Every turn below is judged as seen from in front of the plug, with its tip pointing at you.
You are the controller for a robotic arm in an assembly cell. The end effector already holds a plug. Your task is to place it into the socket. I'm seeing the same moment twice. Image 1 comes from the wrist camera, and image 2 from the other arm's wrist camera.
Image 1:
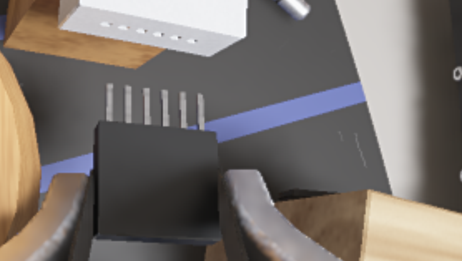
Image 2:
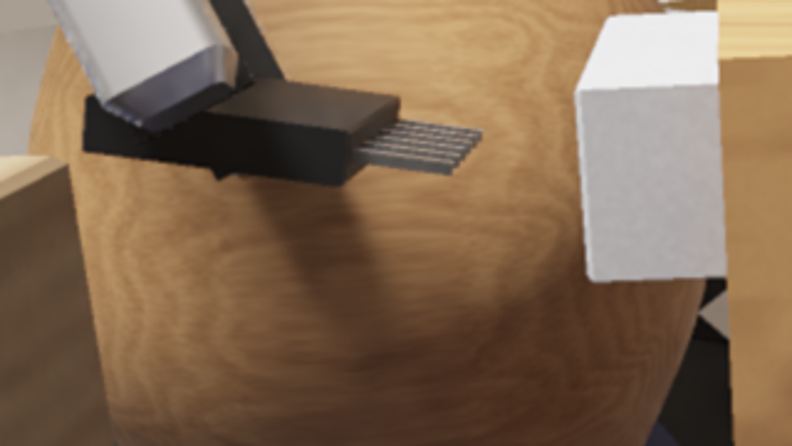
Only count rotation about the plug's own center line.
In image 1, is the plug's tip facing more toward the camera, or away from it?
Away
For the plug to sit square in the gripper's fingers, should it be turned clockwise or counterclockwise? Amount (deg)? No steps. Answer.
18° clockwise
